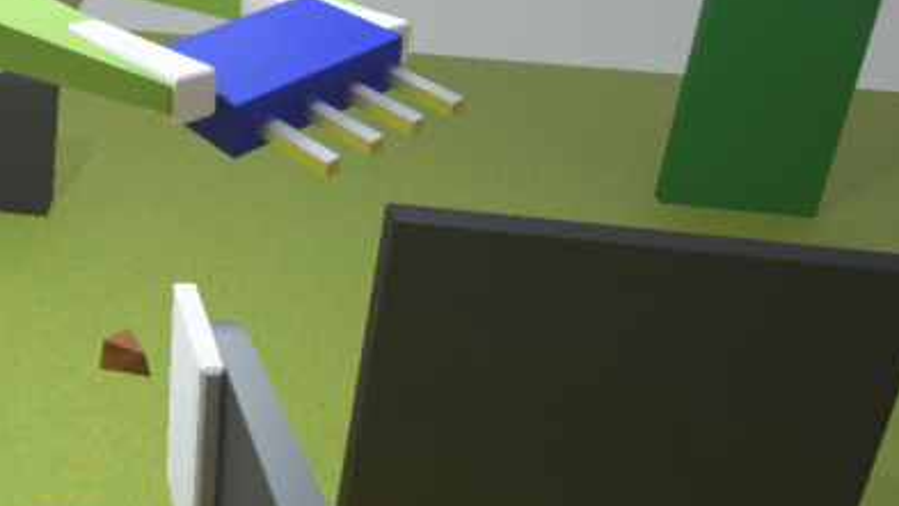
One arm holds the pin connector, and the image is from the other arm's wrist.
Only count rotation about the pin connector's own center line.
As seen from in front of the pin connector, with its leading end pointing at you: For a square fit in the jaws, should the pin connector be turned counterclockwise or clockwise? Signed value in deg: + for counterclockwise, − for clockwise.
-8

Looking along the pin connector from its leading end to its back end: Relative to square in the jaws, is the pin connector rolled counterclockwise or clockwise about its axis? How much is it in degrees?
8 degrees counterclockwise

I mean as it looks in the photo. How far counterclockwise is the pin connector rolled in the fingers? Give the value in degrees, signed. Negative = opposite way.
+8

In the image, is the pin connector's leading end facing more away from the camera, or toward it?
toward
